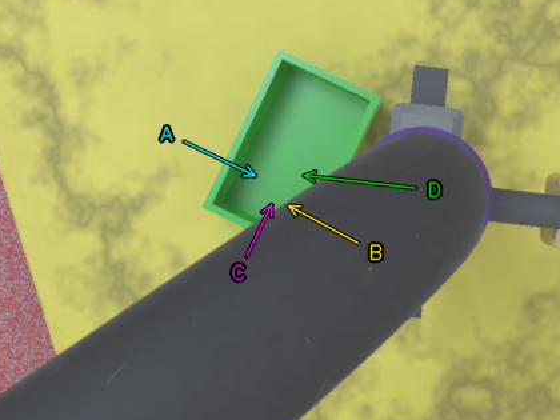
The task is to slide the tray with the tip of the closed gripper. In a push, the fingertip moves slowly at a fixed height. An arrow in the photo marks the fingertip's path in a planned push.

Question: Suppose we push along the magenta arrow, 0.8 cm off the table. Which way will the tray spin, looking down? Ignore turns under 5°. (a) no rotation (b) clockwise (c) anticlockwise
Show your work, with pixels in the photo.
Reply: The push goes from [246, 256] to [271, 204].
In the photo, it goes mostly up.
The center of mass is at [295, 152].
The push's line passes through the center of mass.
Pushing up, through the center of mass, slides it with almost no turn.
Answer: a
